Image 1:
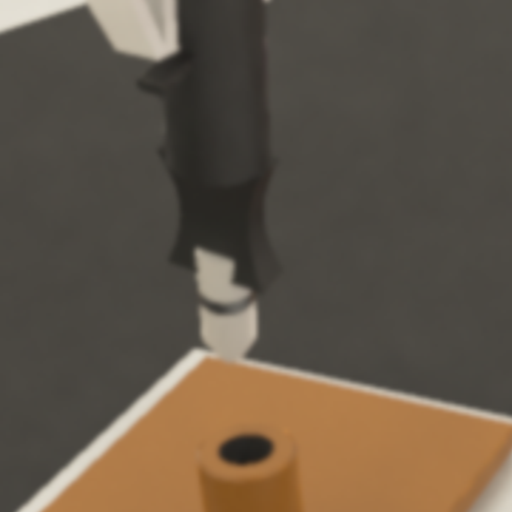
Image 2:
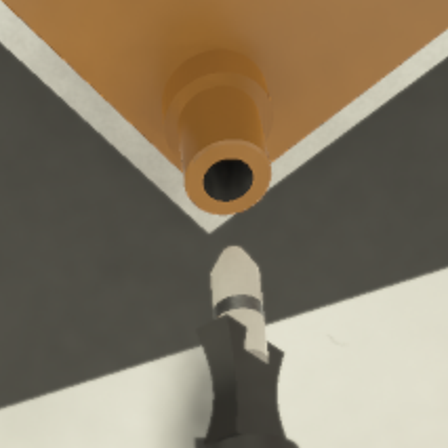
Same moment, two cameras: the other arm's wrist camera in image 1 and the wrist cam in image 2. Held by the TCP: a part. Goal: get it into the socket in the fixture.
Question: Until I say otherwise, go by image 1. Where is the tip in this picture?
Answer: (230, 353)
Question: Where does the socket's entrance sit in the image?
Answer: (246, 449)
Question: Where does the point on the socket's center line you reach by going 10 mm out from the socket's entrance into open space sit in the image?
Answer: (237, 378)
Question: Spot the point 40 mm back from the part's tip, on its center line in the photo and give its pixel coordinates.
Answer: (212, 61)
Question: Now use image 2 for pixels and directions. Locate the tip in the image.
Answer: (232, 253)
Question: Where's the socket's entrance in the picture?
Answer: (228, 180)
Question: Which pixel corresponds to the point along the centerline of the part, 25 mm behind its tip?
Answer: (248, 427)
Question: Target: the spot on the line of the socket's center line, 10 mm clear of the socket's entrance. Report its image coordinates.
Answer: (235, 225)
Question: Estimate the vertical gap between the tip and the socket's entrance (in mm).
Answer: 14 mm
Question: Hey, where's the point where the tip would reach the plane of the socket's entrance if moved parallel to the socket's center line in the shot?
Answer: (222, 188)
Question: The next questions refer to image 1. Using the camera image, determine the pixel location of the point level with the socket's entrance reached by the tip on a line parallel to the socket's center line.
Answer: (243, 456)
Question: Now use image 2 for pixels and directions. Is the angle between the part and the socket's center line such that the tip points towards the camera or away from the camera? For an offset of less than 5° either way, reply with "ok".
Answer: towards
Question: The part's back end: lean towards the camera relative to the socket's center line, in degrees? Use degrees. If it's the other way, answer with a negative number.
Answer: -13
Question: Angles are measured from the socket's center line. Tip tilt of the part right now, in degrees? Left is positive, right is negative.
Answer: -3°
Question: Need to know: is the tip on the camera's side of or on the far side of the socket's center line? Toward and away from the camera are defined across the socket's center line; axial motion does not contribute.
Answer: far side
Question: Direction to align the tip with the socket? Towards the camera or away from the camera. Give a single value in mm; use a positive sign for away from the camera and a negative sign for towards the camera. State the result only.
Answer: -1
